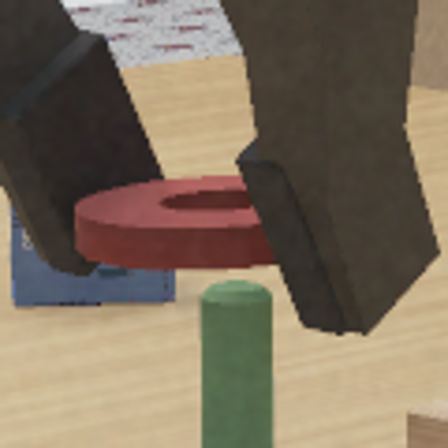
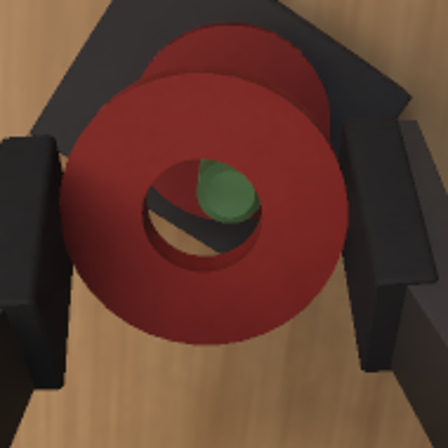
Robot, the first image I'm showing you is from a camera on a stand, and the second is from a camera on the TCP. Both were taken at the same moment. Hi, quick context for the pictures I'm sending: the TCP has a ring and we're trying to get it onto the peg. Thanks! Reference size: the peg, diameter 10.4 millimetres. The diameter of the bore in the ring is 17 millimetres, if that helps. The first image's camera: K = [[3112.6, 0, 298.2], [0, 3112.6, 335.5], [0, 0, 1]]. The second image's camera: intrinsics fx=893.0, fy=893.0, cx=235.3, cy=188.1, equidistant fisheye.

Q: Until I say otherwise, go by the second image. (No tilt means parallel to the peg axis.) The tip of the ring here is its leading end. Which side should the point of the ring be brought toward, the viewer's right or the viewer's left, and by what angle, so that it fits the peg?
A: The viewer's left, 2°
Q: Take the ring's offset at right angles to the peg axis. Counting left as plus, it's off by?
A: 3.8 mm
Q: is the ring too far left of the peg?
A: yes
